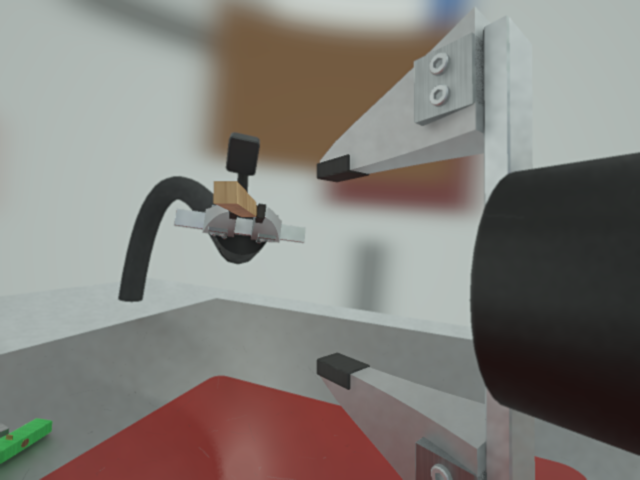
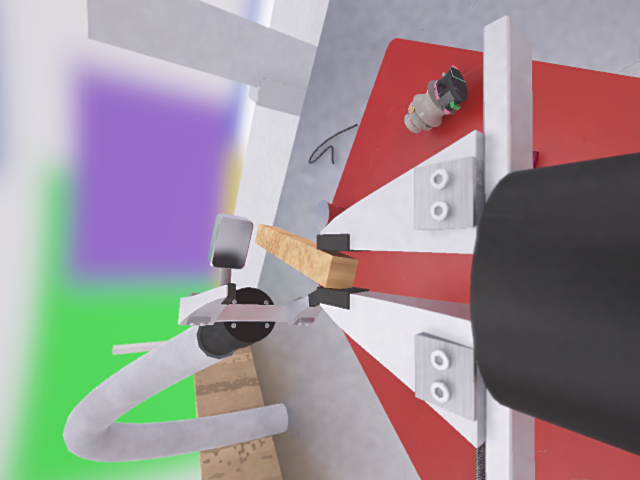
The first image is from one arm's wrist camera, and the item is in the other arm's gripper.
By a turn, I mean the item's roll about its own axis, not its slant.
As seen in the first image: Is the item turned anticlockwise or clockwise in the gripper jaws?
anticlockwise
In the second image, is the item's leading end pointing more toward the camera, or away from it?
away
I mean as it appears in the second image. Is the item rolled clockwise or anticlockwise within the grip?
clockwise
